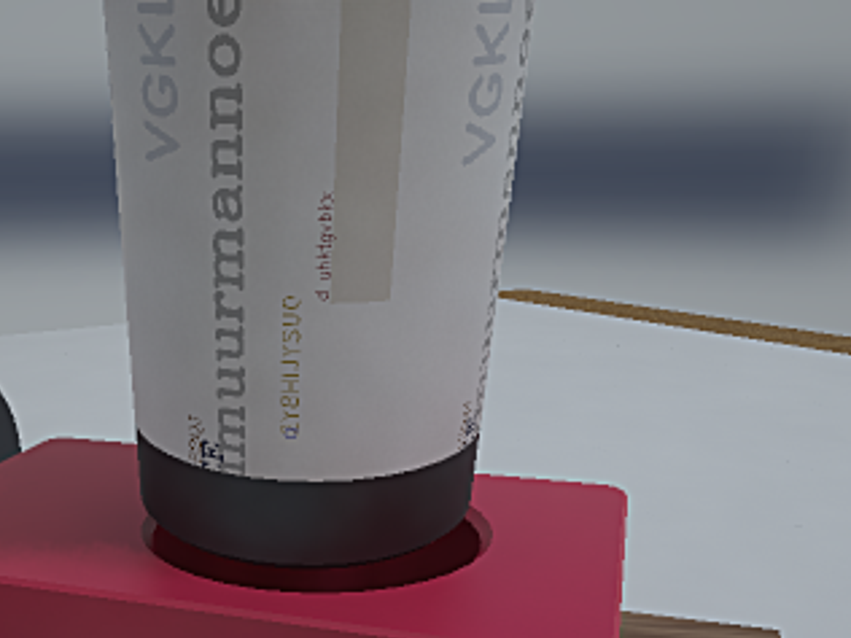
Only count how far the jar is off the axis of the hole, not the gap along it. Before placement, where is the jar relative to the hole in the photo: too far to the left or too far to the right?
It's too far to the left.

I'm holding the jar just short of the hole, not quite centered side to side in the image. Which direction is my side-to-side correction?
Rightward.

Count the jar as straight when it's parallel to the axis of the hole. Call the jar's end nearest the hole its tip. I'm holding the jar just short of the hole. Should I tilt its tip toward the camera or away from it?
Toward the camera.
